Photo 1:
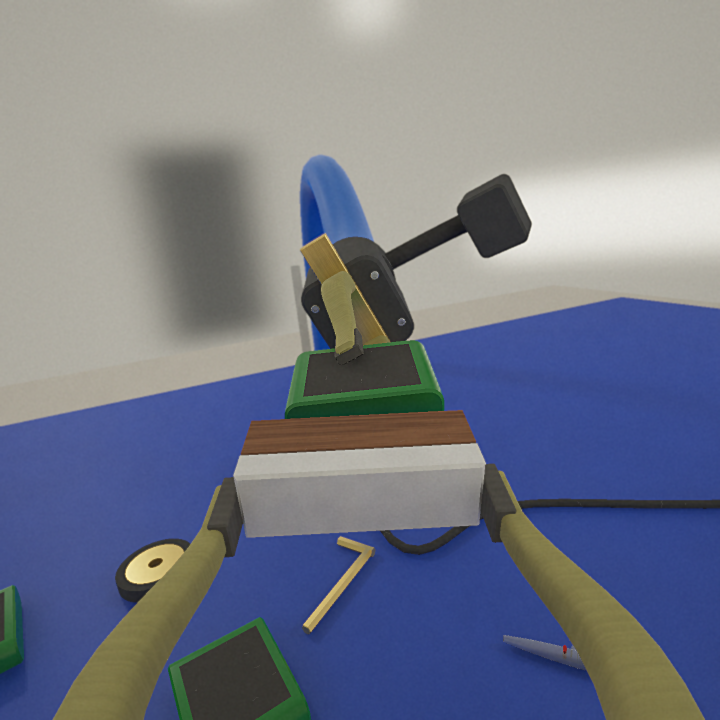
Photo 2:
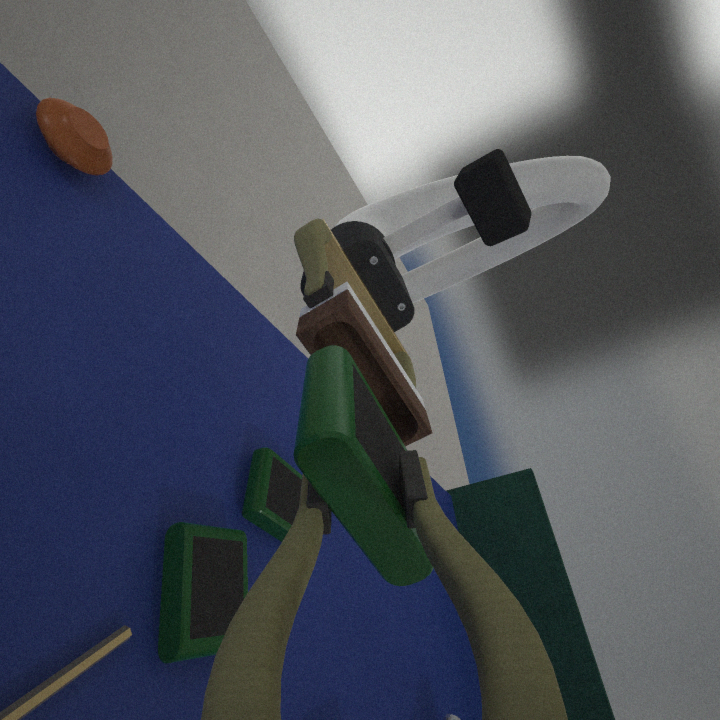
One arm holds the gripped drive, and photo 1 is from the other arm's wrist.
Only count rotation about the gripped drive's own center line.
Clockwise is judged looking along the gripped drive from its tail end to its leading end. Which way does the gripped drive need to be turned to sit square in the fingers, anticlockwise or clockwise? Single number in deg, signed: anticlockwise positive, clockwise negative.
-24

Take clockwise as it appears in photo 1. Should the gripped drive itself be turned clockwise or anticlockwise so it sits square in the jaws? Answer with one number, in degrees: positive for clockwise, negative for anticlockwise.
-24
